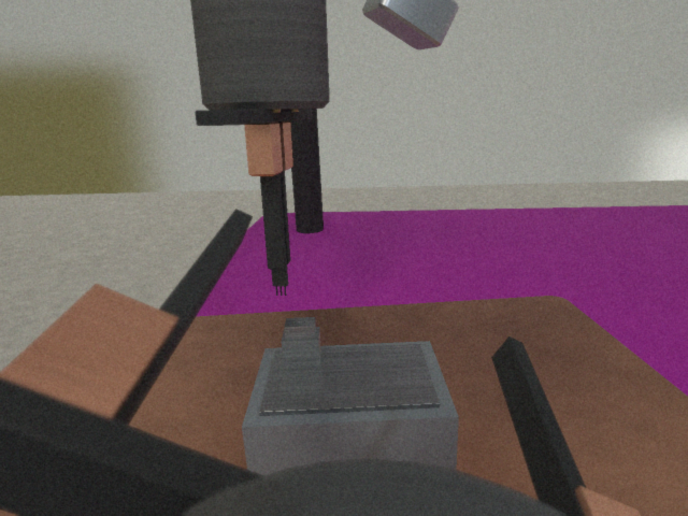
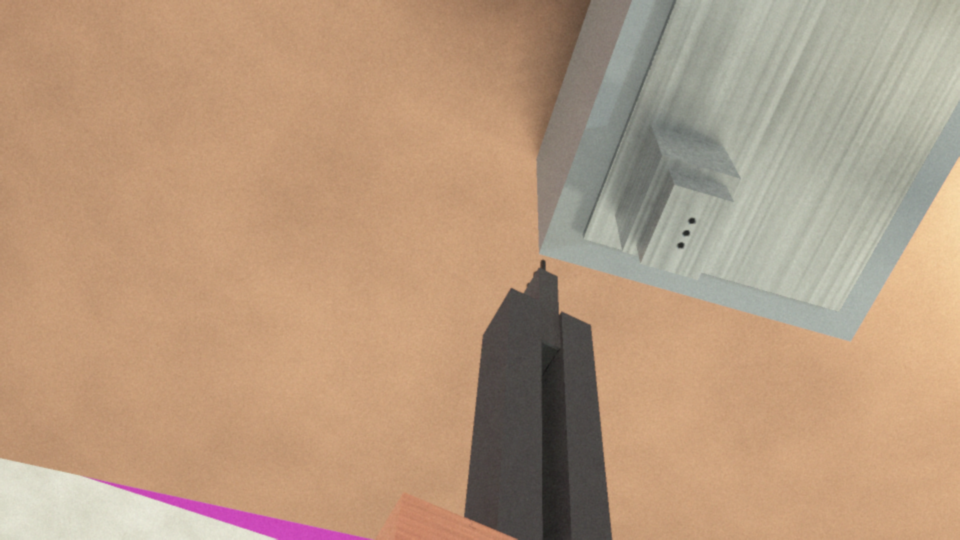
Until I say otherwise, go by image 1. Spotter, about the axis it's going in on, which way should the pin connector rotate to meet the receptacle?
Counterclockwise

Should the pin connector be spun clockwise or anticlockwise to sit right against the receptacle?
anticlockwise

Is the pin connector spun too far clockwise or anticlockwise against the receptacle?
clockwise

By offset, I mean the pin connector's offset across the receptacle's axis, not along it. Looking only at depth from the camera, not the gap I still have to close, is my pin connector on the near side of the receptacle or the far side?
It's on the far side.

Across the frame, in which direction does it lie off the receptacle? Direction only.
left
